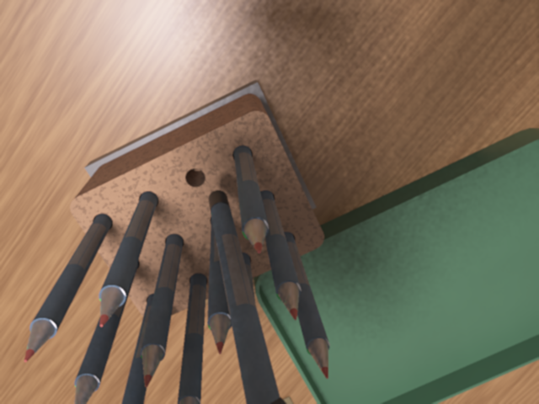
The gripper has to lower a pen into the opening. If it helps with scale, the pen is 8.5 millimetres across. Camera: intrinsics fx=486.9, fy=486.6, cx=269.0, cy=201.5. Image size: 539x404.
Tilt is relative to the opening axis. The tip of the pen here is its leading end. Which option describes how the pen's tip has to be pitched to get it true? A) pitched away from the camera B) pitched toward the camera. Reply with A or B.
A

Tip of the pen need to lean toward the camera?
No

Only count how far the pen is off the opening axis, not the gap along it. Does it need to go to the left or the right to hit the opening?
left

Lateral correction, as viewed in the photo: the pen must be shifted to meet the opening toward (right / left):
Left

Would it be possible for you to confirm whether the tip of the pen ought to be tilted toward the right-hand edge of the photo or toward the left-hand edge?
It ought to be tilted toward the right-hand edge.
